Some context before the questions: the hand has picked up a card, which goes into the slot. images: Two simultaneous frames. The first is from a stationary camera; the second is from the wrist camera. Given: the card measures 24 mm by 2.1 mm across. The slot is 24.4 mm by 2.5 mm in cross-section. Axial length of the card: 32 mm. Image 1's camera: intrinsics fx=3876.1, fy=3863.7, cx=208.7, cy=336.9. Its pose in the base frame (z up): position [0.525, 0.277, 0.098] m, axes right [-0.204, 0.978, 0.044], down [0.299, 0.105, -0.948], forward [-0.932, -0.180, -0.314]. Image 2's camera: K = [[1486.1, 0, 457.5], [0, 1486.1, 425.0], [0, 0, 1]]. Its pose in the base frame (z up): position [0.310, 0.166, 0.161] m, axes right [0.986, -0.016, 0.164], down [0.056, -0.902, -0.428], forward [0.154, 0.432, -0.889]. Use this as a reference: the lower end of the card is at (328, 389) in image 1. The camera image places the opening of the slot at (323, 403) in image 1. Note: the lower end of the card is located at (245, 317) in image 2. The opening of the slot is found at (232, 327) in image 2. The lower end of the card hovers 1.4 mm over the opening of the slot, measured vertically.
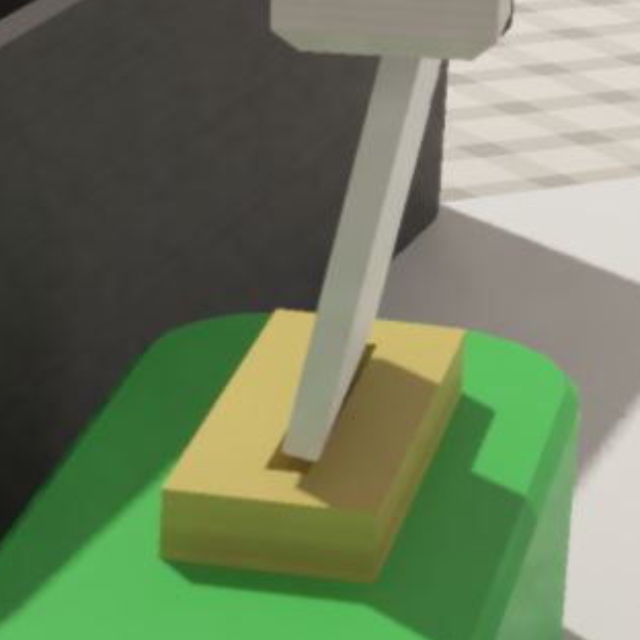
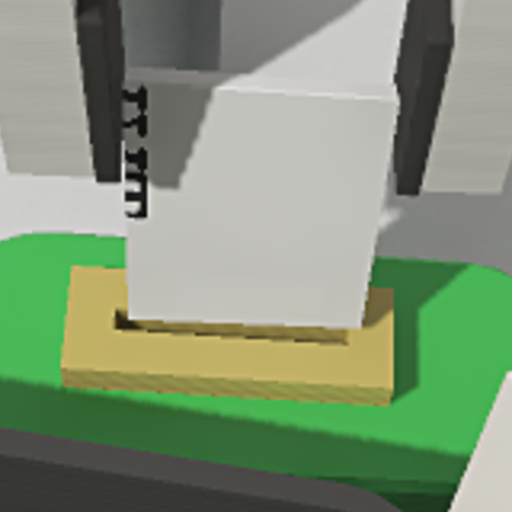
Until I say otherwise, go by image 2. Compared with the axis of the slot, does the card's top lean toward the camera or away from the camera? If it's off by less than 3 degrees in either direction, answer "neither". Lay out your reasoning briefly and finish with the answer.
If it were straight, the card would be seen about 30° from end-on
It's seen about 40° from end-on
Its top leans 40 - 30 = 10° away from the camera, so its lower end points toward the camera
Final answer: away

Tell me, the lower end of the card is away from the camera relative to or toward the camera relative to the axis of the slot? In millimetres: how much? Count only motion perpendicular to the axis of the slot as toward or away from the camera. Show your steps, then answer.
Image 2: lower end at (245, 317), slot at (232, 327)
Image 1: lower end at (328, 389), slot at (323, 403)
Let g be the gap along the axis, d the offset away from image 2's camera, and s the offset to the right in image 2
s ≈ 1.3 mm
In image 2 it looks 1.1 mm out along the axis: 0.49 g + 0.87 d - 0.01 s = 1.1
In image 1 it looks 0.9 mm out along the axis: 0.94 g - 0.06 d - 0.32 s = 0.9
Solving: g = 1.4 mm, d = 0.5 mm
Final answer: away, 0.5 mm
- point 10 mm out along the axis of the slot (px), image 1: (332, 243)
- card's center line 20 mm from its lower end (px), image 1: (409, 72)
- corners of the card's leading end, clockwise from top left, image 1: (339, 321), (372, 330), (317, 463), (280, 453)
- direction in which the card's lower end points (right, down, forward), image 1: [-0.22, 0.91, 0.35]
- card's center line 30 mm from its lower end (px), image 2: (262, 99)
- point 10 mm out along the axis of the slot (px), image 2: (235, 278)
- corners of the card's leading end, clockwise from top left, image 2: (128, 305), (359, 314), (360, 329), (127, 320)
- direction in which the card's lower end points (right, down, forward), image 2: [-0.16, 0.59, 0.79]
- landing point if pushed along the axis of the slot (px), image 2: (245, 324)
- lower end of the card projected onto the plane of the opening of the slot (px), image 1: (327, 411)
